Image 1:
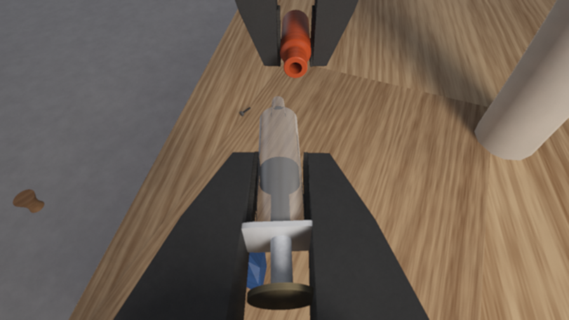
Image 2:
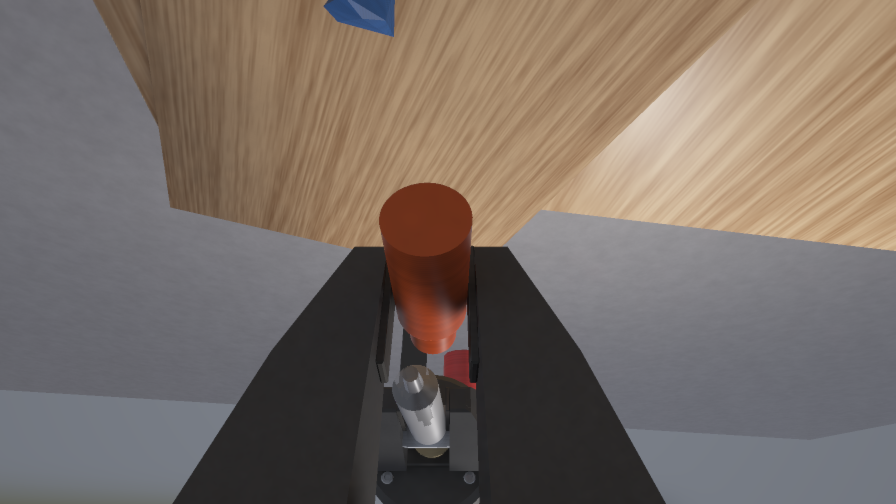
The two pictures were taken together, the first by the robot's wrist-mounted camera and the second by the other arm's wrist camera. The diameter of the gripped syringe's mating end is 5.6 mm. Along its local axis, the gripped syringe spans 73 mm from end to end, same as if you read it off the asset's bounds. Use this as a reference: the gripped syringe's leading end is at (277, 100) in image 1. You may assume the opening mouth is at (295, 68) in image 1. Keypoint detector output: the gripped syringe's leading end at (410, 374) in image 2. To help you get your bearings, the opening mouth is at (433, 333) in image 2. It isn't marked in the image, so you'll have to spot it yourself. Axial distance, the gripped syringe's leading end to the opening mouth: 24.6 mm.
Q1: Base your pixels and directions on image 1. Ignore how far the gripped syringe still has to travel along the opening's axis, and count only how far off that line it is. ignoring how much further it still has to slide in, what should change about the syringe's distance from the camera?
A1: make it farther

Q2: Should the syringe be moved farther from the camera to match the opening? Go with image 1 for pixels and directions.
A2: Yes

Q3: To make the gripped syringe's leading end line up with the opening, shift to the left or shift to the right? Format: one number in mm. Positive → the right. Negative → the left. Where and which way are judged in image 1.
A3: 6.9

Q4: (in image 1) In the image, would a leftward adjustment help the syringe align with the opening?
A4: No

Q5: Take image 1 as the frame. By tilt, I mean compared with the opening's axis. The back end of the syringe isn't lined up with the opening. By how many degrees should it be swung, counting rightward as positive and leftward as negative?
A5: -3.0°

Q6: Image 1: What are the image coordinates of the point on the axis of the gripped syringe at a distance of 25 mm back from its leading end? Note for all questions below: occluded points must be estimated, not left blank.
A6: (278, 147)

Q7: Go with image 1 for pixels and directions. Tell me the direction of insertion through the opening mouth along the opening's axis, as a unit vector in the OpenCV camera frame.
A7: [0.02, -0.76, 0.65]

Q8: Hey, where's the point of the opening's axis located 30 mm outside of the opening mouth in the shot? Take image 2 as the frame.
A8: (436, 376)

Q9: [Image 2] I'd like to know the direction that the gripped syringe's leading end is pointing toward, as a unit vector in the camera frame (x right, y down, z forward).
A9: [-0.05, -0.56, -0.82]

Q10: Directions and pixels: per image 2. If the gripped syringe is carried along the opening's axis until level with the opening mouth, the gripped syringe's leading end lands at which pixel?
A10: (403, 337)

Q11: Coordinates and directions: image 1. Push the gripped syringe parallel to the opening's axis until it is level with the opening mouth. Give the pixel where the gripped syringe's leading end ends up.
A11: (280, 66)
